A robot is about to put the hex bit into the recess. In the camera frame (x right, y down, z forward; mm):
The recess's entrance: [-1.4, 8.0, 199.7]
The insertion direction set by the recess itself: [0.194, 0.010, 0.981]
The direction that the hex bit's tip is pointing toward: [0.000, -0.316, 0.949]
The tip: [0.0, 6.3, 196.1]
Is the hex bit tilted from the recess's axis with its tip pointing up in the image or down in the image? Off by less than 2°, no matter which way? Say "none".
Up
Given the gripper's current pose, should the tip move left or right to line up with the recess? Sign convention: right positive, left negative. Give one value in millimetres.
-2.0
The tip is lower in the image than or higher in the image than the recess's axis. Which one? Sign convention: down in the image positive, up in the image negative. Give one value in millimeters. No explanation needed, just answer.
-1.7
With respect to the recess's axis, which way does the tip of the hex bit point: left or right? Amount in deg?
11° left
